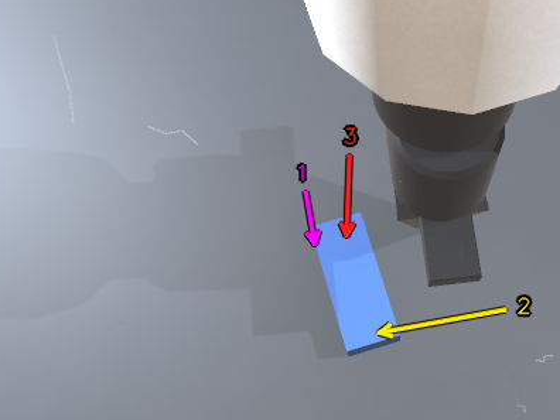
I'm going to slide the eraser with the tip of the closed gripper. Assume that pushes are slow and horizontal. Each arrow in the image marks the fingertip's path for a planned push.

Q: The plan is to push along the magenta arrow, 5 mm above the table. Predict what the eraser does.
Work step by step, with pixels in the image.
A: The push goes from (305, 192) to (314, 243).
In the image, it goes mostly down.
The center of mass is at (354, 284).
The push's line passes left of the center of mass.
Pushing down, left of the center of mass, turns it counterclockwise.
Answer: It slides, and turns counterclockwise by about 5° (seen from above).
